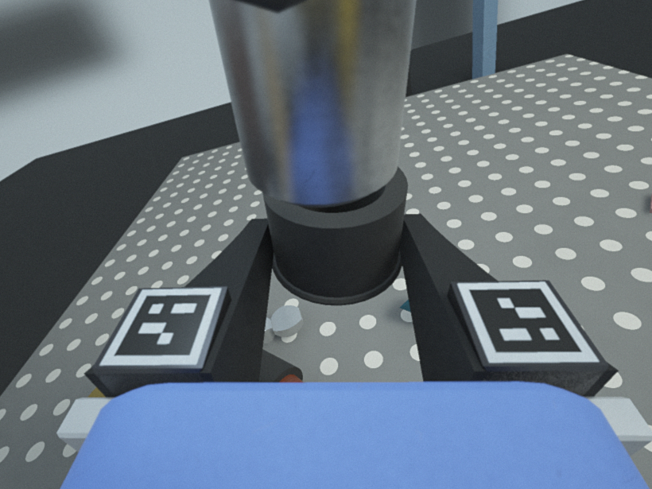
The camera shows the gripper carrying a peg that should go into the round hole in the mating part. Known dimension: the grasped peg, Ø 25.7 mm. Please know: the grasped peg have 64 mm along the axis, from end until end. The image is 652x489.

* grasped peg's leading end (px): (321, 170)
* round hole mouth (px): (334, 181)
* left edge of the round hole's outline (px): (283, 184)
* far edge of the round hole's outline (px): (332, 157)
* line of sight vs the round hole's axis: 58°
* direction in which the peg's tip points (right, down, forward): [0.06, 0.76, 0.65]
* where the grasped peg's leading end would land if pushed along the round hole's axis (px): (325, 244)
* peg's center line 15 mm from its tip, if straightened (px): (317, 81)

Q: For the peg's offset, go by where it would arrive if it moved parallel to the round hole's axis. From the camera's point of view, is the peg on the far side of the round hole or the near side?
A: The near side

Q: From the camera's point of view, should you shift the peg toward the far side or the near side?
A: The far side
